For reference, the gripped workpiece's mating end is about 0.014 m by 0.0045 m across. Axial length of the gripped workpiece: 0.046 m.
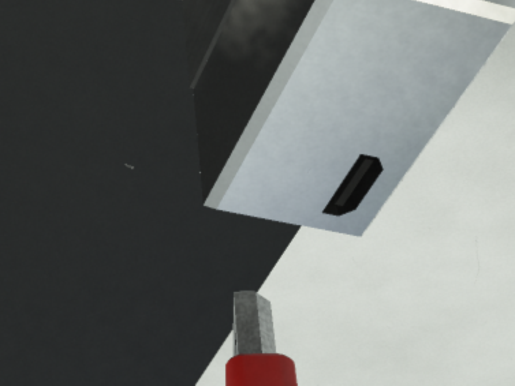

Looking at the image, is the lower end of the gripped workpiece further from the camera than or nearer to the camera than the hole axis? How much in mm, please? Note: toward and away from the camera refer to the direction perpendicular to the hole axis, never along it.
Nearer, 11 mm
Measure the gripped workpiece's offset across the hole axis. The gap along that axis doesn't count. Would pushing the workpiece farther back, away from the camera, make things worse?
No
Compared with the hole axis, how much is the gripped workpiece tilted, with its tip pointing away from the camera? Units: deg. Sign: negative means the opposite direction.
0
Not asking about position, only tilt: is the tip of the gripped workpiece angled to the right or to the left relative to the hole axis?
Right
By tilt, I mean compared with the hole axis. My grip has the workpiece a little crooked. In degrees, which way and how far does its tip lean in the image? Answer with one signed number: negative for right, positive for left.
-2°
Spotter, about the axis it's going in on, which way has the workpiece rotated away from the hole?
Counterclockwise
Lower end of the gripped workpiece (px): (251, 323)
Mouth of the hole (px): (354, 187)
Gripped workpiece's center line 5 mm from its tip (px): (254, 363)
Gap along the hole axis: 26 mm
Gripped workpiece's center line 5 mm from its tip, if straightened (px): (256, 362)
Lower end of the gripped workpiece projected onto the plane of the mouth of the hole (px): (230, 157)
